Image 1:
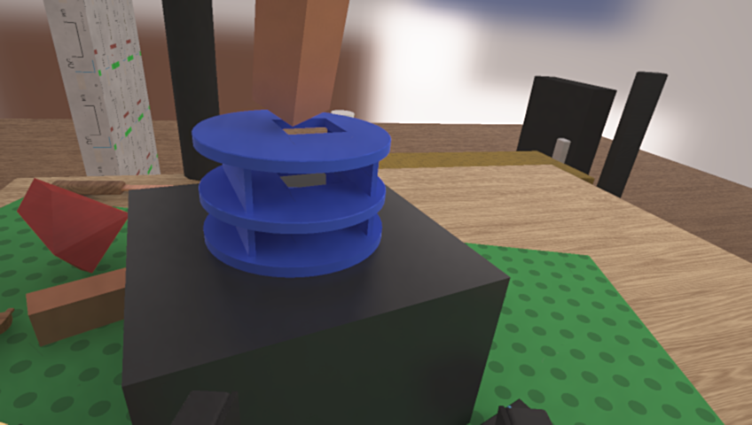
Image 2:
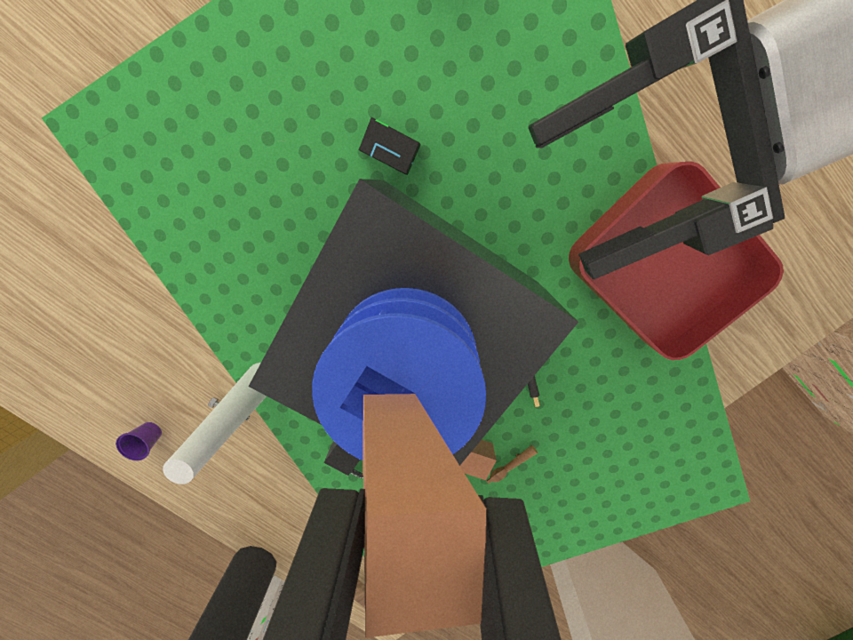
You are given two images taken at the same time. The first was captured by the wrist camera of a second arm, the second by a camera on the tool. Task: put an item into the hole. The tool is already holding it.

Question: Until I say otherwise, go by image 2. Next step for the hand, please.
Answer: Tilt the item's tail end 7° left and 20° away from the camera, pivoting on its tip. Roll it 30° clockwise, as seen from its tail end. Shift the item 8.4 mm left and 2.7 mm toward the camera. Then push it straight in.
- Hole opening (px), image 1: [308, 125]
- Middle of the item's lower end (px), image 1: [291, 104]
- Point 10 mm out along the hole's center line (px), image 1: [308, 106]
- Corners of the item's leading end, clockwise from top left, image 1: [252, 99], [290, 85], [329, 109], [292, 126]
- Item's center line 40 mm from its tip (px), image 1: [300, 22]
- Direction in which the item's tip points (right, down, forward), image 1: [-0.24, 0.68, 0.69]
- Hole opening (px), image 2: [377, 400]
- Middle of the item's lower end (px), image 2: [389, 419]
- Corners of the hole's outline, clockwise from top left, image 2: [366, 365], [415, 393], [387, 433], [339, 407]
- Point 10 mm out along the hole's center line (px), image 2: [374, 411]
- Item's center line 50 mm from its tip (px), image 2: [398, 456]
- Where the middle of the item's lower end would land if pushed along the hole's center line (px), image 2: [391, 408]
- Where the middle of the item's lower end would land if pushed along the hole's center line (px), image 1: [291, 126]
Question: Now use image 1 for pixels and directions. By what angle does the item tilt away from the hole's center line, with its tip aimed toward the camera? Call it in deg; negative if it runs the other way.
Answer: -20
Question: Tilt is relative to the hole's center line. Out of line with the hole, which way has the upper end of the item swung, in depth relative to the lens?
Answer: Toward the lens
